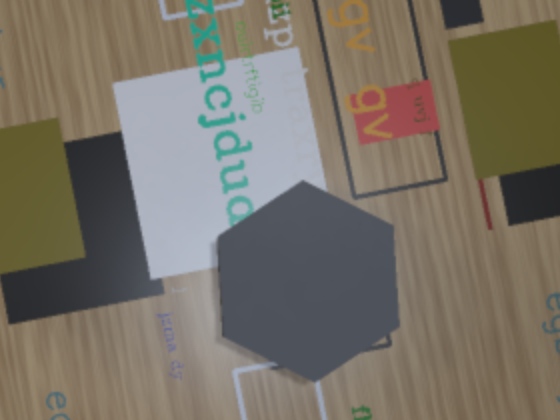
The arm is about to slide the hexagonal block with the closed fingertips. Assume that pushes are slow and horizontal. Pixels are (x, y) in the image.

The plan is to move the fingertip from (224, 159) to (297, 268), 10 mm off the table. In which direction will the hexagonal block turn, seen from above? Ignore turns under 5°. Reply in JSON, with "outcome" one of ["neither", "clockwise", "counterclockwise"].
{"outcome": "neither"}
